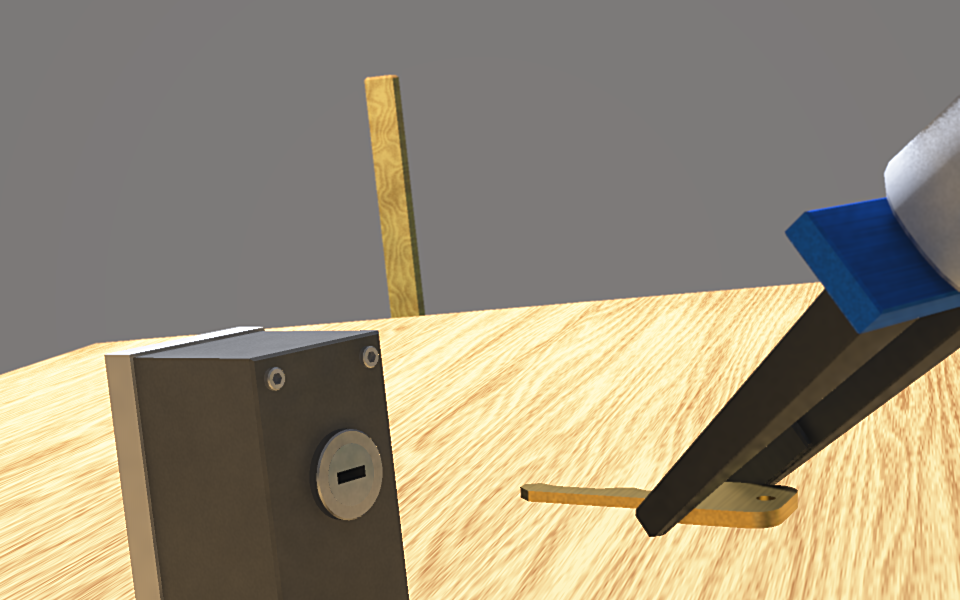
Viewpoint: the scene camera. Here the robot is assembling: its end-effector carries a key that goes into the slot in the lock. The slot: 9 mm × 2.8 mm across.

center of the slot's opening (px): [351, 474]
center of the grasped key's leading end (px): [522, 490]
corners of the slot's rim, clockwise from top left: [336, 472], [364, 464], [365, 476], [337, 484]
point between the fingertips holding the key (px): [693, 507]
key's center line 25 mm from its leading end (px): [634, 497]
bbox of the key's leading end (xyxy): [520, 484, 524, 497]
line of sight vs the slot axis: 44 degrees
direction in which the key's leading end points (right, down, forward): [-0.92, -0.02, 0.39]
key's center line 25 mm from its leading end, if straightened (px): [615, 497]
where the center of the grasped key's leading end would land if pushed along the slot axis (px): [354, 479]
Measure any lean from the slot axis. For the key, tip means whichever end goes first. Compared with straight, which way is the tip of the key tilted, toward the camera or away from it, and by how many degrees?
Toward the camera, 19°
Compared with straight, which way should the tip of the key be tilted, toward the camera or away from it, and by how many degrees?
Away from the camera, 19°
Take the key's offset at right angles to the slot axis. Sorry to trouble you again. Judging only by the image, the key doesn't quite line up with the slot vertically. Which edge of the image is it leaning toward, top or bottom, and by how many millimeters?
Bottom, 1.0 mm
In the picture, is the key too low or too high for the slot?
It's too low in the picture.
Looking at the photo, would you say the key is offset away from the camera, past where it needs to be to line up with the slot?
Yes
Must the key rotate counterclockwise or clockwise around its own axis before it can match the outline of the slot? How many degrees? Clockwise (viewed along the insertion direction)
1 degree counterclockwise
